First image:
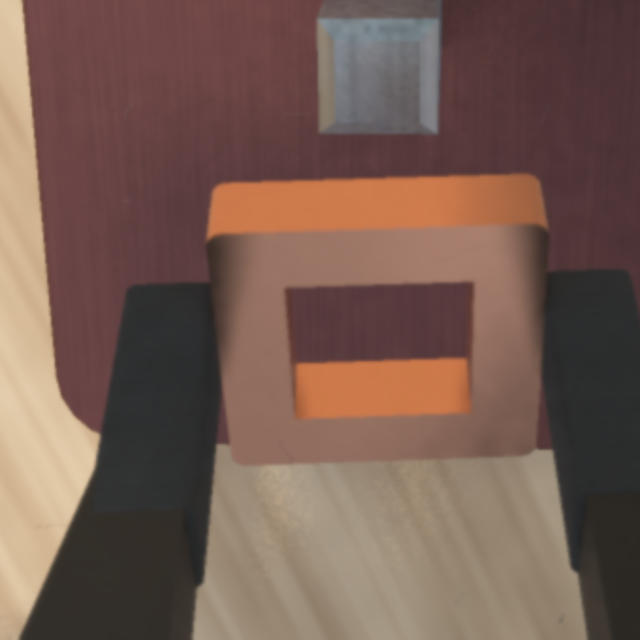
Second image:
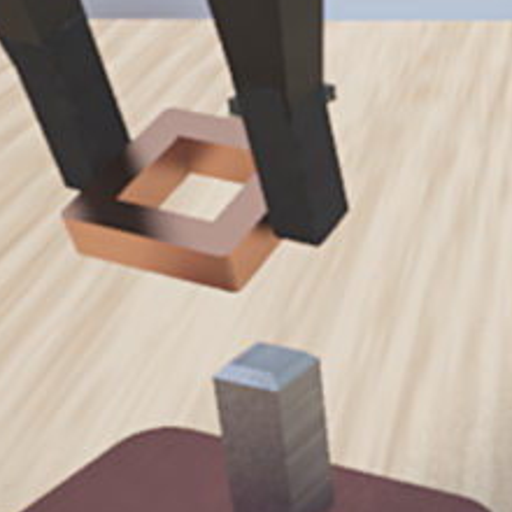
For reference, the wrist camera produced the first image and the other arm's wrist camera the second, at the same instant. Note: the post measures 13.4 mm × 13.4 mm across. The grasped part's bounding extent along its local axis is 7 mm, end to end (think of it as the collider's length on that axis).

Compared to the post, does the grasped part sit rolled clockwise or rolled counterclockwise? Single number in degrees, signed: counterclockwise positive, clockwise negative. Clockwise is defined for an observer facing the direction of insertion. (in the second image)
1

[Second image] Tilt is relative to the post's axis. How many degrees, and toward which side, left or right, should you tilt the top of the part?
8 degrees, right

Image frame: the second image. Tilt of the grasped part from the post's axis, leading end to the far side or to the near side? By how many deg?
16 deg to the far side

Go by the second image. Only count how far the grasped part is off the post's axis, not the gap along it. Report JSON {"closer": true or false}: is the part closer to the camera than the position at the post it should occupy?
{"closer": true}

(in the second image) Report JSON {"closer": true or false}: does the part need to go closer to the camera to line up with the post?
{"closer": false}

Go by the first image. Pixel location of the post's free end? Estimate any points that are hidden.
(377, 82)

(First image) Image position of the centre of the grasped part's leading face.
(379, 298)

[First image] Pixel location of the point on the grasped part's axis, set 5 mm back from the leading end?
(380, 336)

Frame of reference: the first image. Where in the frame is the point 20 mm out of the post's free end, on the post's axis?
(366, 142)

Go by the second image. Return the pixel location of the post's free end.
(265, 356)

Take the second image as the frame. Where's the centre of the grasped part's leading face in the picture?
(207, 215)

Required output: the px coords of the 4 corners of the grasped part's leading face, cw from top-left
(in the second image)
(179, 143), (336, 177), (239, 296), (72, 254)

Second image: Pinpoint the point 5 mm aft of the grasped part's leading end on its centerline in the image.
(198, 188)

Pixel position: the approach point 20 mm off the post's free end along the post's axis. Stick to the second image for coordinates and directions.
(251, 247)

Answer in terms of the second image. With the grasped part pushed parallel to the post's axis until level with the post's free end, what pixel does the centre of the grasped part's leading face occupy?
(233, 389)

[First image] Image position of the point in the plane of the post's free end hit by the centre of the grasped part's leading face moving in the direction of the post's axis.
(393, 183)

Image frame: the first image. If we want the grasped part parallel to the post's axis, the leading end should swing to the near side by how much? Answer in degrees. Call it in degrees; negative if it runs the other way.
-17

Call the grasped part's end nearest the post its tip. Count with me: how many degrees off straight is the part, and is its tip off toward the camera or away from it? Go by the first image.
17 degrees, toward the camera.
